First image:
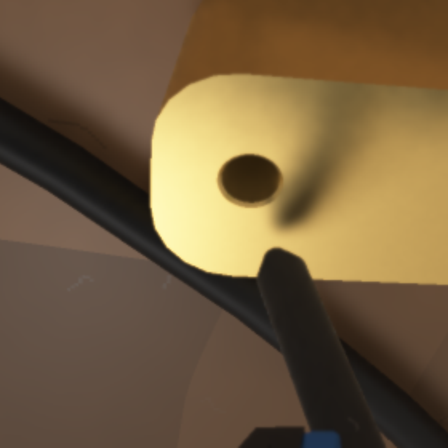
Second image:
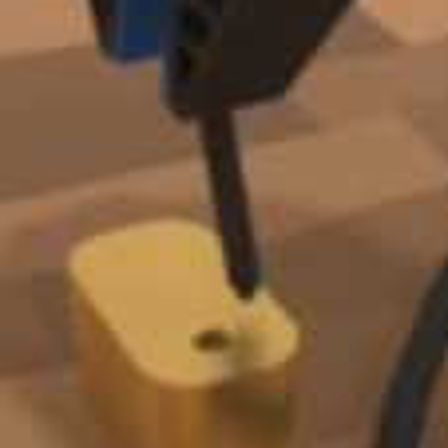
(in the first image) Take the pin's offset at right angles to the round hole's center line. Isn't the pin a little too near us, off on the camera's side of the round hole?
No
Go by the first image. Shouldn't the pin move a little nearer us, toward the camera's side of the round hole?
Yes
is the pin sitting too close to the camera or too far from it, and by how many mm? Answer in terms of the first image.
too far from the camera, 6.0 mm
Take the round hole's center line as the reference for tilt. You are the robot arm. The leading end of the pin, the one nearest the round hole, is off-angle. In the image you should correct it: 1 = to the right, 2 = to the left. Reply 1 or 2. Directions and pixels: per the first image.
1
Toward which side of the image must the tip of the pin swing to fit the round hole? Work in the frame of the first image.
Right
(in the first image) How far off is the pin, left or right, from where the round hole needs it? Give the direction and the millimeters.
2.9 mm right
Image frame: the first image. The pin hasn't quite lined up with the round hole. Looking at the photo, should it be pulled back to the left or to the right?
It should be pulled back to the left.
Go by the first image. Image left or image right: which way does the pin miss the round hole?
Image right
